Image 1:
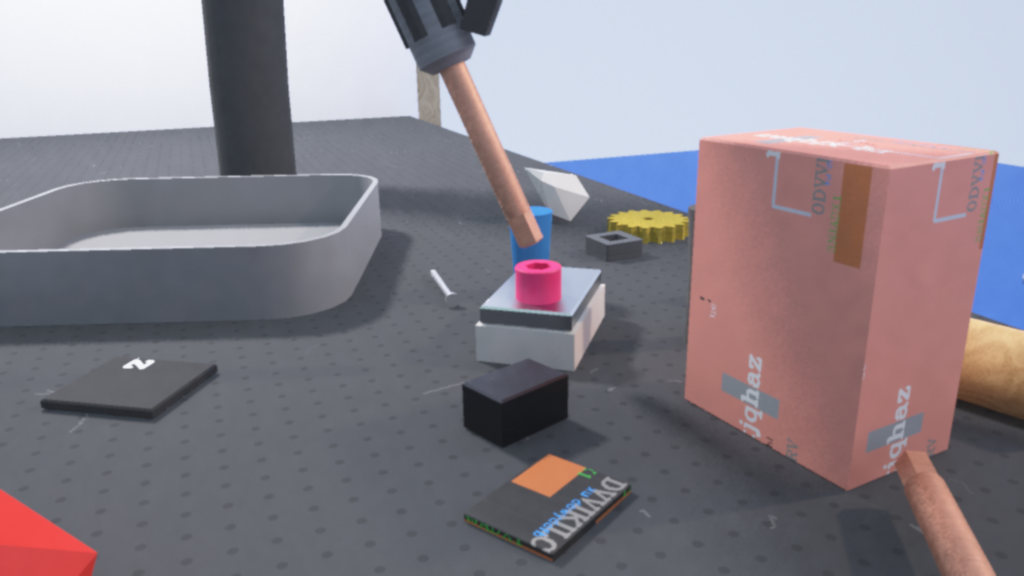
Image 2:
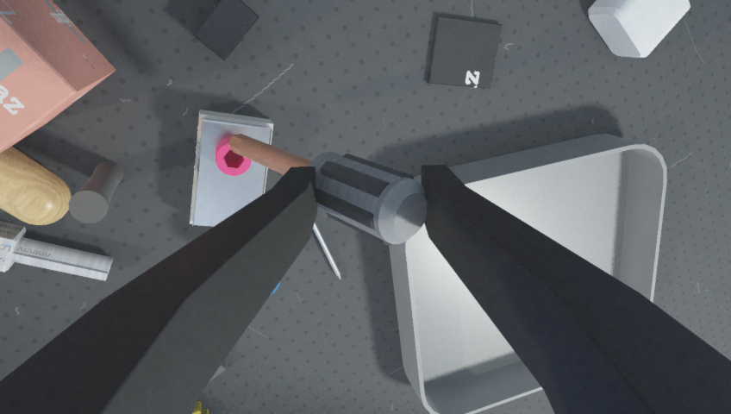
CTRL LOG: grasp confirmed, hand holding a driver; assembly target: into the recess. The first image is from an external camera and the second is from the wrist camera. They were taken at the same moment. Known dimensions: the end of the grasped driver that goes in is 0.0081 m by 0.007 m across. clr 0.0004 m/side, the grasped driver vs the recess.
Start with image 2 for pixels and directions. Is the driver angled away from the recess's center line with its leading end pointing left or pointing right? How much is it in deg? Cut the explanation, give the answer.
left, 24°

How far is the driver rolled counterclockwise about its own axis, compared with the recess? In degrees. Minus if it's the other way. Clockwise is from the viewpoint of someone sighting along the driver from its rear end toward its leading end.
12

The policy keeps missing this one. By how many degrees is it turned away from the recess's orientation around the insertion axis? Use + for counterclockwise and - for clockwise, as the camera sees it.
12°

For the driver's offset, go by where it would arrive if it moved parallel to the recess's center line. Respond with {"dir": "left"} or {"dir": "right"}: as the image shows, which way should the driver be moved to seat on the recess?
{"dir": "left"}

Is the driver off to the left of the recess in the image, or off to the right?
It's off to the right.

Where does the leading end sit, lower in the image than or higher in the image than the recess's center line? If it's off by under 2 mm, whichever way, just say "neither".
higher

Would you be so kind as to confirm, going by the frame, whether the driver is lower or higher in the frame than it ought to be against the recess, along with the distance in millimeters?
Higher, 9.4 mm
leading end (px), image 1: (531, 243)
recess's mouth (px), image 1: (538, 266)
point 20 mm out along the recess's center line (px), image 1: (538, 206)
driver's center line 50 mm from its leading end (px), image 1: (463, 92)
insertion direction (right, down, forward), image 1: [0.02, 0.95, 0.31]
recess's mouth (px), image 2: (233, 159)
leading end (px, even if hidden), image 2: (236, 142)
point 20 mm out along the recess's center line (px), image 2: (236, 171)
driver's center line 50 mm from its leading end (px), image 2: (306, 171)
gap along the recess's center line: 10.2 mm
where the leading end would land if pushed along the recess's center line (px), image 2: (235, 137)
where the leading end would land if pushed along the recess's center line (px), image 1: (531, 274)
